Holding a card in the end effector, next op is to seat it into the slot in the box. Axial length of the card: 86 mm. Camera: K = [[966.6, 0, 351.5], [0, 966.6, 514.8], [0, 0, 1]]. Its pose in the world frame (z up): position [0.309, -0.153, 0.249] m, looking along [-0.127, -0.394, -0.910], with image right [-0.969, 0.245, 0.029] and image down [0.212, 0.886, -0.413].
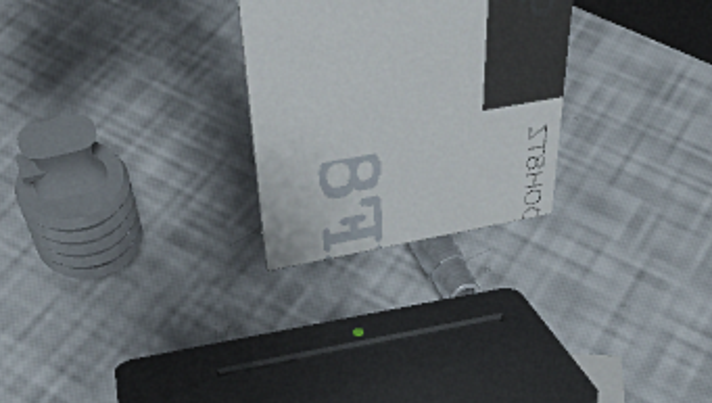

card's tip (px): [413, 240]
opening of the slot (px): [363, 344]
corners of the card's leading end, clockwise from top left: [274, 267], [542, 213], [544, 215], [275, 270]
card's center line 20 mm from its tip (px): [414, 126]
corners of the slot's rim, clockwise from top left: [223, 369], [496, 315], [499, 319], [224, 373]
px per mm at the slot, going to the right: 5.3
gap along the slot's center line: 18.4 mm
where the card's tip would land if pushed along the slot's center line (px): [417, 331]
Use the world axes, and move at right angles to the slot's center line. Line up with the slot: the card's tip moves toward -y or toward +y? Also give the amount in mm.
0.8 mm +y
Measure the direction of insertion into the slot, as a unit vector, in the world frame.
[0.00, 0.42, -0.91]
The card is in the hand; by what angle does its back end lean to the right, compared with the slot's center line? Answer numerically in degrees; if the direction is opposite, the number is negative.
2
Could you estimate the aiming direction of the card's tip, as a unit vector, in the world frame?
[0.04, 0.41, -0.91]
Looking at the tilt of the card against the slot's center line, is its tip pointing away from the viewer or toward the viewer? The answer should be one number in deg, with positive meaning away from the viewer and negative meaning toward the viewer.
0
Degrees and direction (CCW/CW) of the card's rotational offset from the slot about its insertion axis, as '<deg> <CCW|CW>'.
6 CCW
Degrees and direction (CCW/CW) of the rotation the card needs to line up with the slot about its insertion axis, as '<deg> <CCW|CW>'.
6 CW
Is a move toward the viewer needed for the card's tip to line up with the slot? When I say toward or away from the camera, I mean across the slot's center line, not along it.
yes
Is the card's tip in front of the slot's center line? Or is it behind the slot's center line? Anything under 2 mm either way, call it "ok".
behind
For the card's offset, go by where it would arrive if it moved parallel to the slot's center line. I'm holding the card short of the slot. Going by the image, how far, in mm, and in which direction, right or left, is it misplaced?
10.2 mm, right
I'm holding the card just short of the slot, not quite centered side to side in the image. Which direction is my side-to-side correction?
Leftward.
